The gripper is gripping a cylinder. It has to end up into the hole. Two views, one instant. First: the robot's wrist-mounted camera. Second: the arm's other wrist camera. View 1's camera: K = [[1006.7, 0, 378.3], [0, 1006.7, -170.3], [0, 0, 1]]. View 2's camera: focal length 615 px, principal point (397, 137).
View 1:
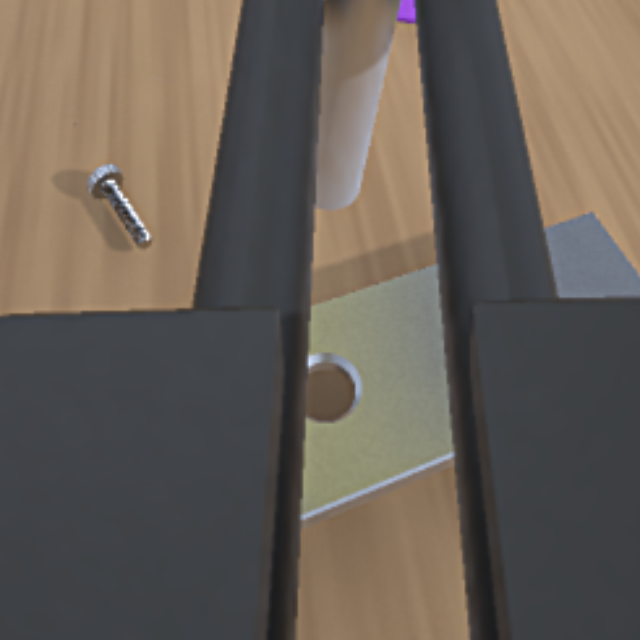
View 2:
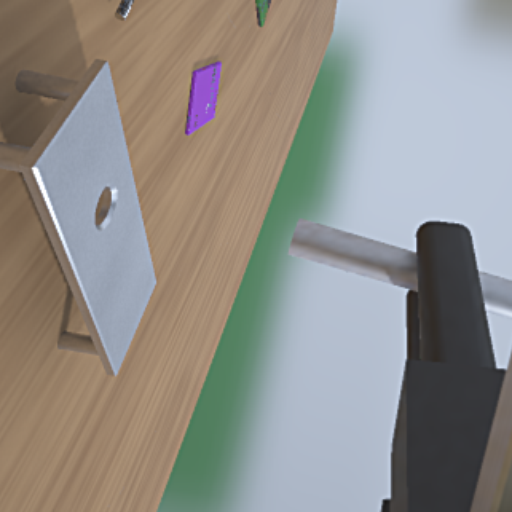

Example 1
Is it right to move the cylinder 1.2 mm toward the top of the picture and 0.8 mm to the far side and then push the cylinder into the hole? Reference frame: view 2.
Not yet. That move goes the wrong way. Swing the cylinder's rear end 6 deg toward the top of the picture, pivoting on its leading end. Shift the cylinder 1.2 mm toward the bottom of the picture and 0.8 mm to the far side. Then push it straight in.
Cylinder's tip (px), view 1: (326, 182)
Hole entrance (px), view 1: (325, 387)
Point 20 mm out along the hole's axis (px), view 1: (330, 304)
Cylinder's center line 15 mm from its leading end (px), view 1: (342, 103)
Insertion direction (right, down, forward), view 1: [-0.06, 0.88, 0.48]
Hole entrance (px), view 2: (106, 206)
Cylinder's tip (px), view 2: (294, 236)
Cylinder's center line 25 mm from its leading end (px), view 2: (392, 264)
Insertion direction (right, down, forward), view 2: [-0.98, -0.19, -0.05]
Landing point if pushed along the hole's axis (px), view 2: (106, 201)
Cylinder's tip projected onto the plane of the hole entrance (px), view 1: (316, 387)

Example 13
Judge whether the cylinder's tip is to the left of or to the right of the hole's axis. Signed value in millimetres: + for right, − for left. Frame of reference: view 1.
-1.4

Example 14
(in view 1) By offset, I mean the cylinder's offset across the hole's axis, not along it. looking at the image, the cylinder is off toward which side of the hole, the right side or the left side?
the left side
